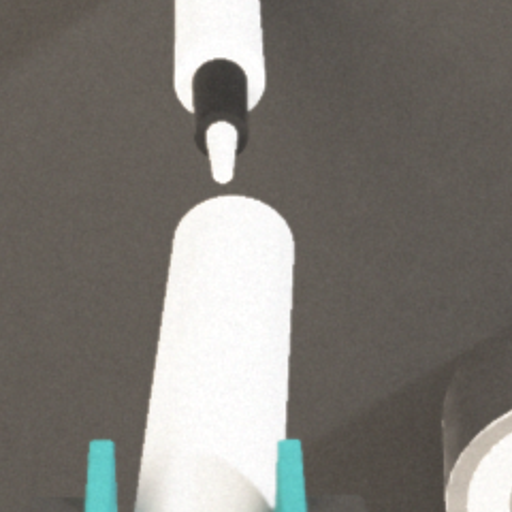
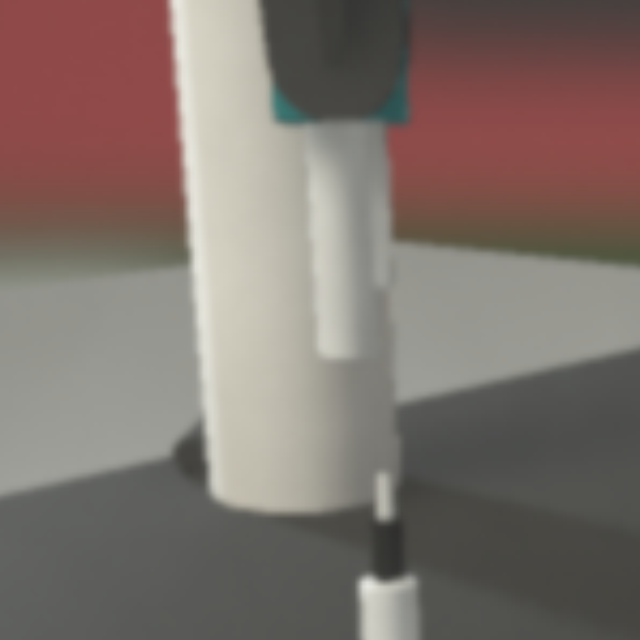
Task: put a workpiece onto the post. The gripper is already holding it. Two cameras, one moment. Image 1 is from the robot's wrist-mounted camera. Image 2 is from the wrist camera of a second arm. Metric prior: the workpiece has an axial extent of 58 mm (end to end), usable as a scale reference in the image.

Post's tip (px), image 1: (222,174)
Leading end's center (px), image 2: (350,355)
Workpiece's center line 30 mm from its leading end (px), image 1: (212,462)
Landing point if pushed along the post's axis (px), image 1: (229,131)
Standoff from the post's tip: 21 mm
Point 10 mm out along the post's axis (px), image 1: (224,227)
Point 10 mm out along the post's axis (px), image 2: (381,417)
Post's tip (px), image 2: (384,473)
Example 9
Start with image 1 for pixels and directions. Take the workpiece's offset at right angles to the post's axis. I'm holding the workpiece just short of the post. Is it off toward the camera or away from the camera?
It's off toward the camera.
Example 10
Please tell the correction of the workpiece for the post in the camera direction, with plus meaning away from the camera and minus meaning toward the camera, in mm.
+5 mm
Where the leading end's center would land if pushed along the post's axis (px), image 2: (356,473)
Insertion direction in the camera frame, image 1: [0.00, -0.63, 0.77]
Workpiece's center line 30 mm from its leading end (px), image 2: (341,179)
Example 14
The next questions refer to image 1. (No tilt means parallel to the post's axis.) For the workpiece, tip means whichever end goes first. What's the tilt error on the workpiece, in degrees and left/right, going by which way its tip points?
4° right
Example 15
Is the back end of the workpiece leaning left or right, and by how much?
Left, 4°
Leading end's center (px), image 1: (233,246)
